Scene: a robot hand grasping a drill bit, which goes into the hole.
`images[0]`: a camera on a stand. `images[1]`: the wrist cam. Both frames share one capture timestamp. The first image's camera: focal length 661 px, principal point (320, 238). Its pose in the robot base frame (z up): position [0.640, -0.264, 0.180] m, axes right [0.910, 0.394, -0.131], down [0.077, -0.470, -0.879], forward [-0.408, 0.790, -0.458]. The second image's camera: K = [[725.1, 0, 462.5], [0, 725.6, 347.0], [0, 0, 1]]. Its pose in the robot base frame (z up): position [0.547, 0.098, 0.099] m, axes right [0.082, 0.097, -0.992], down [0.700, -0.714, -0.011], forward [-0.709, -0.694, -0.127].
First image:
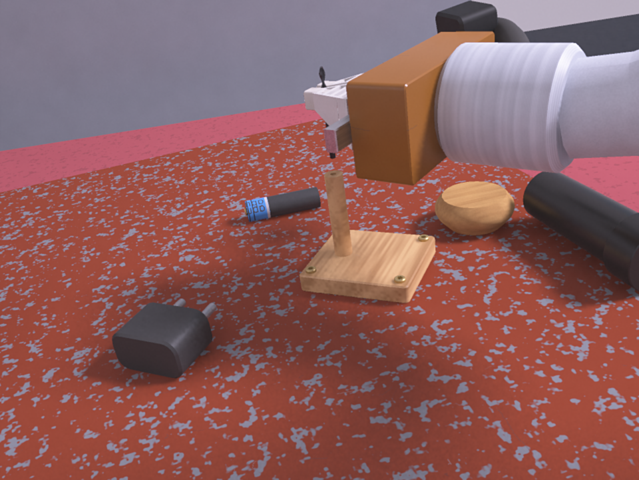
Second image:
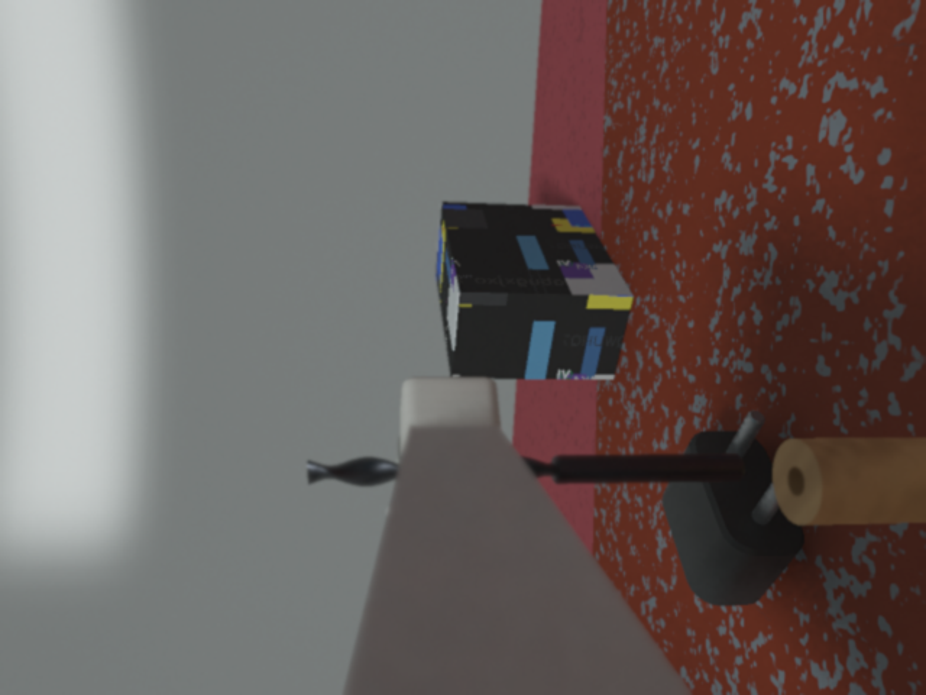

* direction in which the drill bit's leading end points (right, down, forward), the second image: [0.99, 0.01, 0.13]
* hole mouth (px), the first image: (333, 173)
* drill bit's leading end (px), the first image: (332, 158)
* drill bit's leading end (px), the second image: (738, 467)
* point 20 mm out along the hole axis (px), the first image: (328, 138)
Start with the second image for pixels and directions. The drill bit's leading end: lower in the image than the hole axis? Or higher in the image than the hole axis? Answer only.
higher
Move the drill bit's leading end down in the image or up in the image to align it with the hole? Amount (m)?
0.0017 m down
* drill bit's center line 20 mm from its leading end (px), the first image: (328, 121)
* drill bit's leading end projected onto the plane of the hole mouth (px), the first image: (334, 172)
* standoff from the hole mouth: 0.0080 m
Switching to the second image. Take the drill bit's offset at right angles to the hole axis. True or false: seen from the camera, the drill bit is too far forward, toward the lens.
True
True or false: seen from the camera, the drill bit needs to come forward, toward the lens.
False
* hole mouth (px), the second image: (795, 481)
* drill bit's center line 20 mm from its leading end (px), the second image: (567, 469)
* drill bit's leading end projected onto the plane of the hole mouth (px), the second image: (804, 466)
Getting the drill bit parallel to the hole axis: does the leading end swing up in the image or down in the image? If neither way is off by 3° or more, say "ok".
ok
